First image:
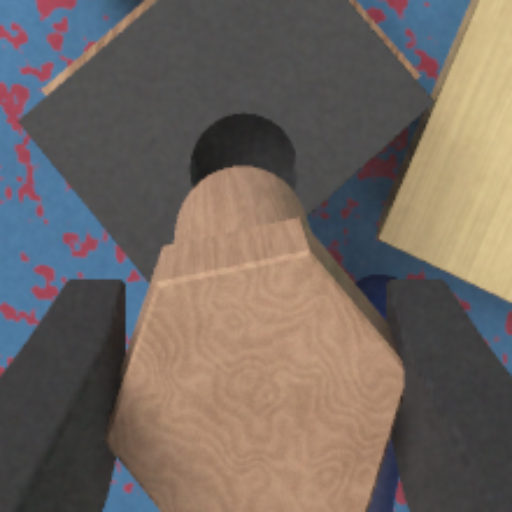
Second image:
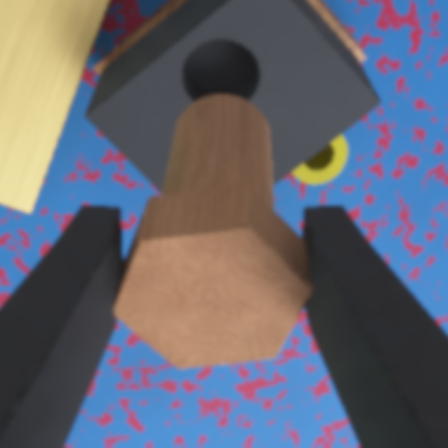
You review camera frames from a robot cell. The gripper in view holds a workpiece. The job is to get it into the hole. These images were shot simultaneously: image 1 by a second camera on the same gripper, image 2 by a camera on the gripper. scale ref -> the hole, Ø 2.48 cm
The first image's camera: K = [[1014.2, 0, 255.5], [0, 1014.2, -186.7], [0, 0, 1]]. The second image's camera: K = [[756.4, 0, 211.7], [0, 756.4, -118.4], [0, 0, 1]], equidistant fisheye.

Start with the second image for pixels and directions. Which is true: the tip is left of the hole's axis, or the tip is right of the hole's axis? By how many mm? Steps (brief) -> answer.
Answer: Tip at (222, 134), hole at (220, 76)
Gap along the axis ≈ 45.0 mm
Pushed straight in, it lands at (220, 72)
Its miss has a component of 0.1 px left
Scale that way ≈ 3.18 px/mm
Offset = 0.1 / 3.18 = 0.0 mm
Final answer: 0.0 mm

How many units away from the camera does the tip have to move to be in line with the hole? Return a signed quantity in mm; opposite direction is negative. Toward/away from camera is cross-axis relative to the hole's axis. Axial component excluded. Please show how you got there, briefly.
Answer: The second image: tip at (222, 134), hole at (220, 76)
The first image: tip at (241, 231), hole at (243, 168)
Let g be the gap along the axis, d the offset away from the second image's camera, and s the offset to the right in the second image
s ≈ 0.0 mm
In the second image it looks 15.3 mm out along the axis: 0.36 g + 0.93 d = 15.3
In the first image it looks 11.0 mm out along the axis: 0.22 g - 0.97 d + 0.08 s = 11.0
Solving: g = 45.3 mm, d = -1.1 mm
Final answer: 1.1

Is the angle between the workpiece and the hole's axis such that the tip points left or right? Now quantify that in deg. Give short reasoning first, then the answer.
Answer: Tip at (222, 134)
50 mm back along its center line: (214, 241)
If it were straight, that would be at (225, 240)
The difference has a component of 10.9 px left
At about 5.07 px/mm, that's 10.9 / 5.07 = 2.1 mm
Its tail end leans asin(2.1 / 50) = 2° that way, so its tip points right
Final answer: 2° right
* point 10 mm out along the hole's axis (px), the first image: (243, 179)
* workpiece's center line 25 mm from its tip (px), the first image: (245, 276)
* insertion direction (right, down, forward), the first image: [0.00, 0.11, 0.99]
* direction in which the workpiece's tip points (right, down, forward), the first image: [-0.04, 0.12, 0.99]
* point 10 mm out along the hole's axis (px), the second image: (221, 87)
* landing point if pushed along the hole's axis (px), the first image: (244, 173)
